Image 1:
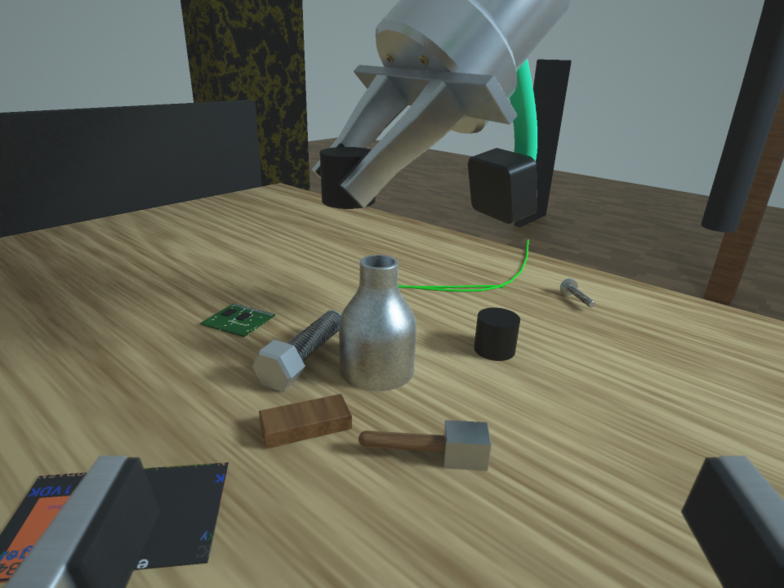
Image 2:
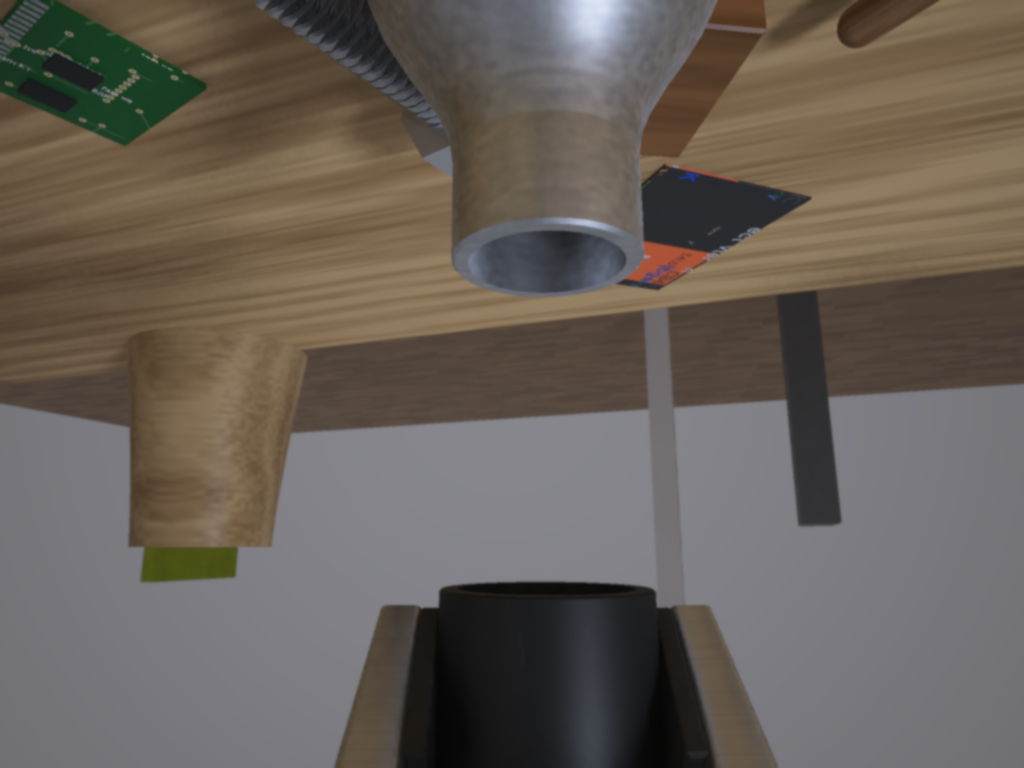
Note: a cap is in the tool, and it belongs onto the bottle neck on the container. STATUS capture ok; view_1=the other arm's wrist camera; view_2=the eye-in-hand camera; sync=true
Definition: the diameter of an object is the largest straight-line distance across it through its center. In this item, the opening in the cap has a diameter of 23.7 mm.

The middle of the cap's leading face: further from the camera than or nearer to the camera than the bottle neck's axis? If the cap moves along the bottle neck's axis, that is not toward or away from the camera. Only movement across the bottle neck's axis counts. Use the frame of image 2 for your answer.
Further
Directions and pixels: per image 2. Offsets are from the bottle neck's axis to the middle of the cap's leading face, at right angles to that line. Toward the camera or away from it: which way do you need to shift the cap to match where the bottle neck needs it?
Toward
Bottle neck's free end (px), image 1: [379, 261]
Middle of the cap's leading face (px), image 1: [348, 201]
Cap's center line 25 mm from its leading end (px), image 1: [347, 153]
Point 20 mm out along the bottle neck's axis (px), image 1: [379, 228]
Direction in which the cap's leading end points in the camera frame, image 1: [-0.02, 0.90, 0.43]
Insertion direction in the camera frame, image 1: [-0.03, 0.90, 0.43]
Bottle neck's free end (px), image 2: [546, 265]
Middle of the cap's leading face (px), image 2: [546, 588]
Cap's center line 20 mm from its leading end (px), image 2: [548, 752]
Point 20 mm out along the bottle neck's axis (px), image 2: [549, 433]
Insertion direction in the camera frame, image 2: [0.00, -0.97, 0.23]
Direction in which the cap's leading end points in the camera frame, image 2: [0.00, -0.98, 0.22]
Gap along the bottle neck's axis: 37.6 mm
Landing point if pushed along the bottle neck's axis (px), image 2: [542, 317]
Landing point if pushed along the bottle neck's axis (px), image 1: [349, 267]
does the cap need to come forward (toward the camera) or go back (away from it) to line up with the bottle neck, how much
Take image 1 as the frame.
back, 9.0 mm
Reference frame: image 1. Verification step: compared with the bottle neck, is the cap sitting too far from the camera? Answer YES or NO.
NO
